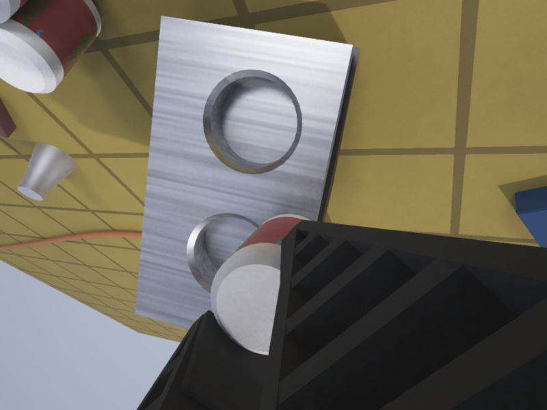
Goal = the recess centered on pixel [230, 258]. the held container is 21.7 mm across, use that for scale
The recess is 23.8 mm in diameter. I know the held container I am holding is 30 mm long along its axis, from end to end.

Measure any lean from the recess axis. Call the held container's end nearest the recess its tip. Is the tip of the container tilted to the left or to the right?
The tip is tilted to the right.

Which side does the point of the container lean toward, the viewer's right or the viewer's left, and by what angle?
The viewer's right, 2°

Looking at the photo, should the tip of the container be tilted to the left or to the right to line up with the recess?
To the left.

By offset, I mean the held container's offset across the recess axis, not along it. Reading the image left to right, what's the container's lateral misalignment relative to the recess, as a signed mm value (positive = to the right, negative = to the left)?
+19 mm

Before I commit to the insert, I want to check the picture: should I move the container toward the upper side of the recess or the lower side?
Move it toward the lower side in the picture.
